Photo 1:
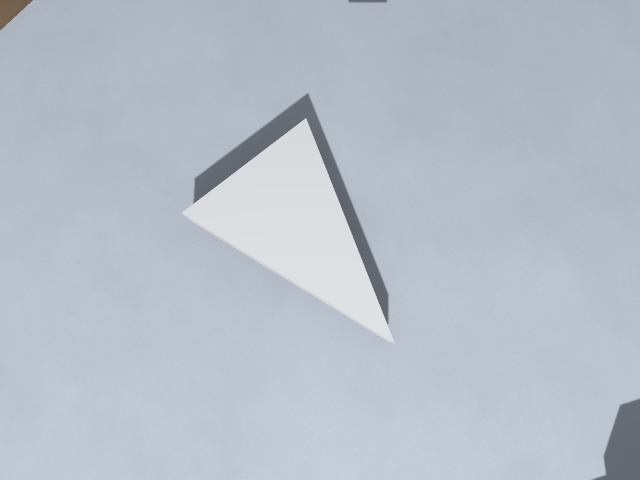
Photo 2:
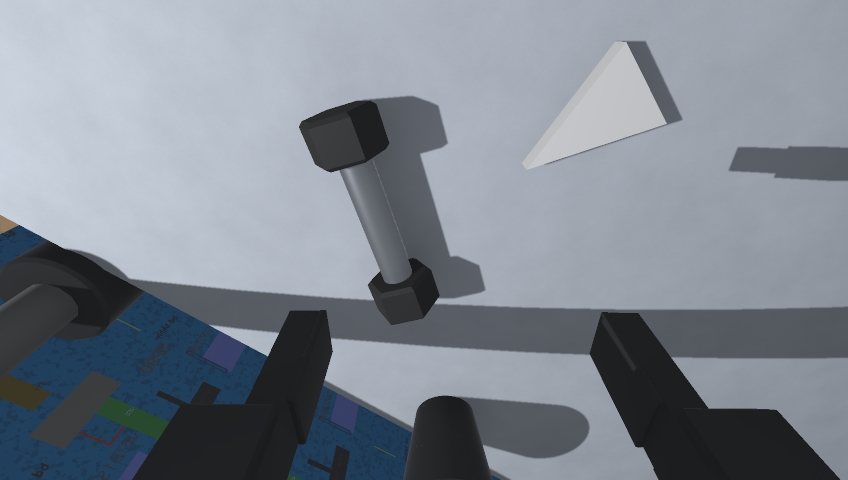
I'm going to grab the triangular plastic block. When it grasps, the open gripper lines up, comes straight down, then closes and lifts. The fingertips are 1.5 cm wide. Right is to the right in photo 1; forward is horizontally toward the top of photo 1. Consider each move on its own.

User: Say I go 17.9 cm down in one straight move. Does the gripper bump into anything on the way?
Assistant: Yes

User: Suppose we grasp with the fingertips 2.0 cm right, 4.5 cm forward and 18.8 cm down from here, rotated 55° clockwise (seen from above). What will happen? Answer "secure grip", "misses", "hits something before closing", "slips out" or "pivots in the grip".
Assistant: misses

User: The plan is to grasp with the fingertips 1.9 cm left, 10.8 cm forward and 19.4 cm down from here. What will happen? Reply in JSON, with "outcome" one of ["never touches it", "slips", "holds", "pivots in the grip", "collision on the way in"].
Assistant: {"outcome": "collision on the way in"}

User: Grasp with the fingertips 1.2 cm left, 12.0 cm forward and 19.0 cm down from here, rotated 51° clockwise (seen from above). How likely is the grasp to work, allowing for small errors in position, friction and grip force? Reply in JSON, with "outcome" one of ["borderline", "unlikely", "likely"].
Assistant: {"outcome": "unlikely"}

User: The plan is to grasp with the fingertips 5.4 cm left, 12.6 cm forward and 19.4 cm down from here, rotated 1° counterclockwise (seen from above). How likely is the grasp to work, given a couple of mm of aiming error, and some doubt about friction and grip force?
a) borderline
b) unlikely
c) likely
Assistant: a

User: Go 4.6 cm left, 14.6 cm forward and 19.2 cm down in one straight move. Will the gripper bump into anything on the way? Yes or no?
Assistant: Yes

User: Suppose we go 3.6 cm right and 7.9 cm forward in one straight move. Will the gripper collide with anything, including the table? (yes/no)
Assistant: no

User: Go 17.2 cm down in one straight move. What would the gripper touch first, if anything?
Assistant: The dumbbell
